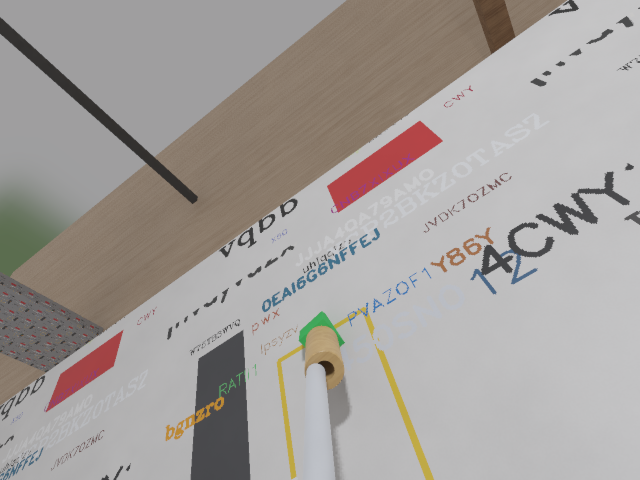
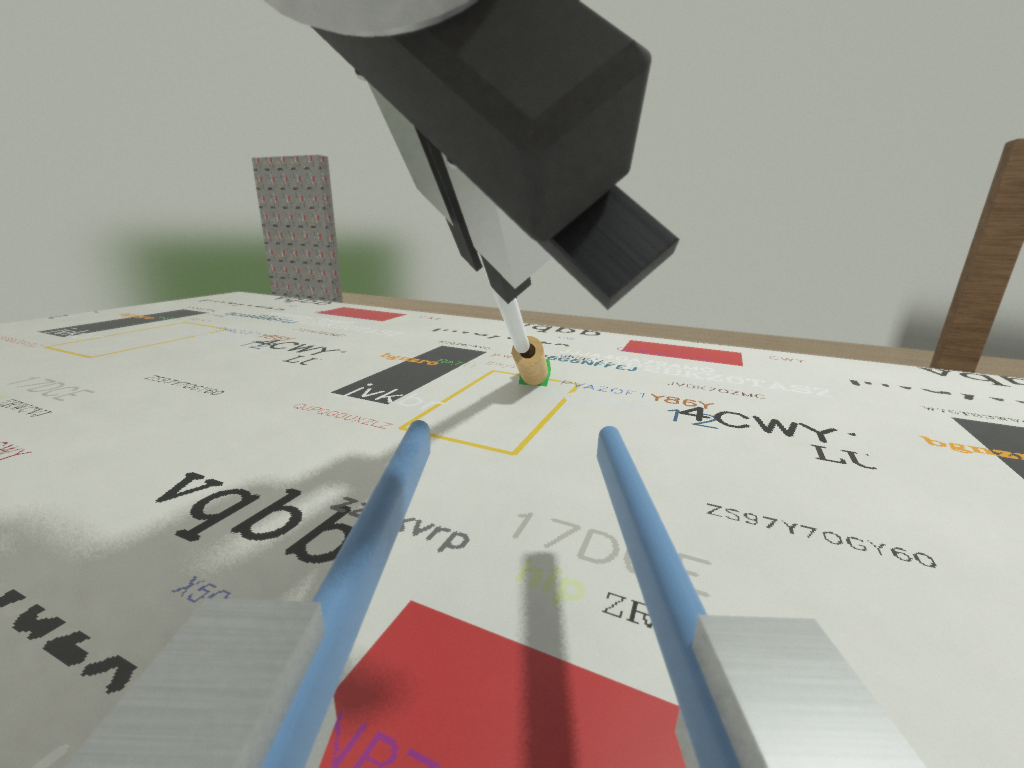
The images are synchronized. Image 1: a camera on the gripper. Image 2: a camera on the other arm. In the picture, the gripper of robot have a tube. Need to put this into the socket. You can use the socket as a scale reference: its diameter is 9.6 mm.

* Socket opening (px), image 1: [324, 370]
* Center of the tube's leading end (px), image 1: [315, 372]
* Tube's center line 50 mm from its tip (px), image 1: [317, 427]
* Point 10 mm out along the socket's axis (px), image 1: [325, 378]
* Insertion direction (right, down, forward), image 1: [-0.02, -0.03, 1.00]
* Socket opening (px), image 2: [527, 350]
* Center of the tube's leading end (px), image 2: [522, 345]
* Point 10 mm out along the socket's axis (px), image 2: [525, 345]
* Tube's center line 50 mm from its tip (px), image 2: [510, 312]
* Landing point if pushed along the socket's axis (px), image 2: [522, 346]
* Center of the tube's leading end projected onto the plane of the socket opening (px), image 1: [315, 371]

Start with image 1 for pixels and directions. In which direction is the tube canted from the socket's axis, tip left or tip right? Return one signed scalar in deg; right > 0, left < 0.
0

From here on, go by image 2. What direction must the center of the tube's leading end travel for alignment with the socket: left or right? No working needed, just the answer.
Right

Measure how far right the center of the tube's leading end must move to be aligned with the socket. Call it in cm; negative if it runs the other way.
0.2

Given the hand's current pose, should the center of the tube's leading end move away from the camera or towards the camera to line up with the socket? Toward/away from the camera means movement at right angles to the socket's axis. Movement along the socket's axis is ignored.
Towards

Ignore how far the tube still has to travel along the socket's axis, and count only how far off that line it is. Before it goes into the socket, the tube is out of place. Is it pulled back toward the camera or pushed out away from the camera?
Pushed out

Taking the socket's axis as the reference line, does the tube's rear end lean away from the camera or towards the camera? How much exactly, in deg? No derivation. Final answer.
0°
